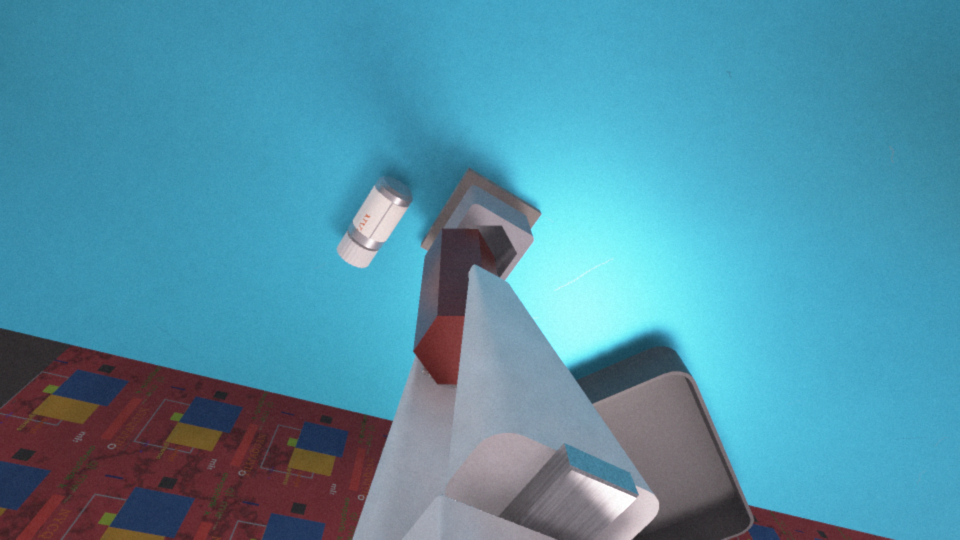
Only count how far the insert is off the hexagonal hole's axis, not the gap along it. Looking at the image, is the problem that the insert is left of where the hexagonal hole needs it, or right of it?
It's left of it.

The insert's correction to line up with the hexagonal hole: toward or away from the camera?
Away

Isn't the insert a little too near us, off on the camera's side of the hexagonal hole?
Yes
